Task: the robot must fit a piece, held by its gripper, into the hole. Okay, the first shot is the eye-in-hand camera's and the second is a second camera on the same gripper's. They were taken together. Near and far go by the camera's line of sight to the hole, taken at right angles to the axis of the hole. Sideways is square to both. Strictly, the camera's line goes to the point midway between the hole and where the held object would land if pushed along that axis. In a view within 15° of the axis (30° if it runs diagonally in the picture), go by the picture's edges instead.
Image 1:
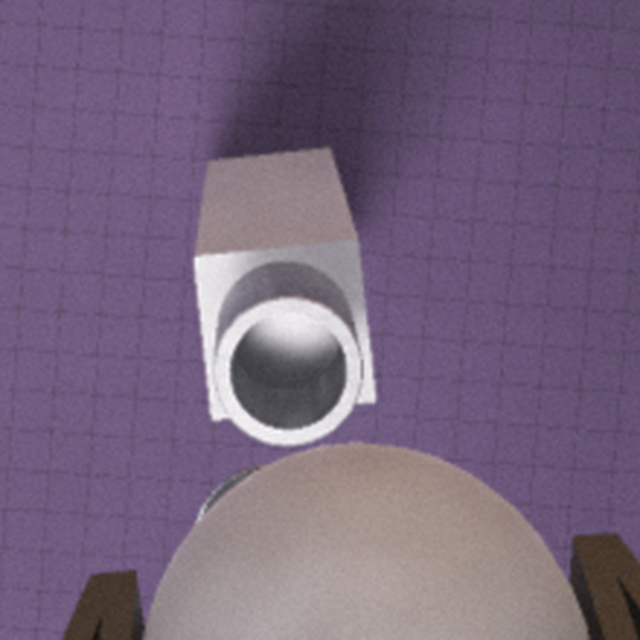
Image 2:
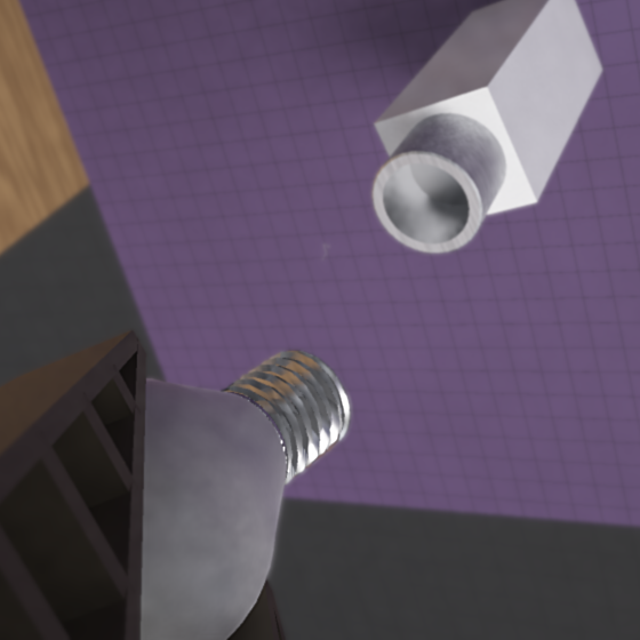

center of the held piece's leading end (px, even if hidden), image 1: (264, 542)
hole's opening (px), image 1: (288, 371)
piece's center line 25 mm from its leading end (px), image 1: (323, 625)
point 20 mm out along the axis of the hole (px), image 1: (292, 424)
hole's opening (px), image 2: (425, 204)
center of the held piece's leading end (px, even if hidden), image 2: (309, 396)
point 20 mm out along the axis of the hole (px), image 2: (391, 254)
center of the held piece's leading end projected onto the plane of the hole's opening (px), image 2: (423, 224)
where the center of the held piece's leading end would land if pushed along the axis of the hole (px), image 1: (260, 359)
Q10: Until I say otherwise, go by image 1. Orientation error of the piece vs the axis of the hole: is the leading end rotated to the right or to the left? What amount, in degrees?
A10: left, 12°
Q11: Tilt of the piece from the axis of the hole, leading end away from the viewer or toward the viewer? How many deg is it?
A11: away, 9°
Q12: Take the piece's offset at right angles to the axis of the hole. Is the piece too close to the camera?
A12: Yes.
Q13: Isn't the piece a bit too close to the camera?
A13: Yes
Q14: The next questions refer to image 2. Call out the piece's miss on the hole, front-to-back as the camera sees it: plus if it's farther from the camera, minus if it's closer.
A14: +4 mm
